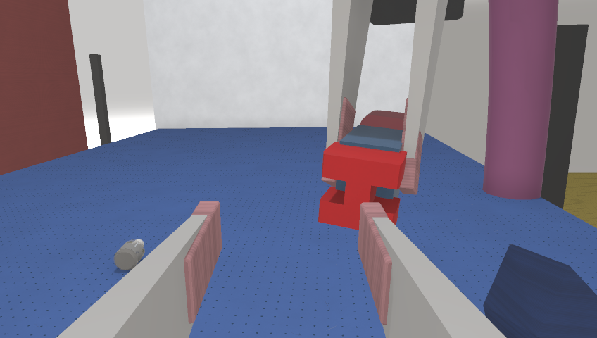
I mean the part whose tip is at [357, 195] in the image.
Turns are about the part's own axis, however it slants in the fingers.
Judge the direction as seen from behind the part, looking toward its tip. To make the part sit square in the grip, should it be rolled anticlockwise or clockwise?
Clockwise
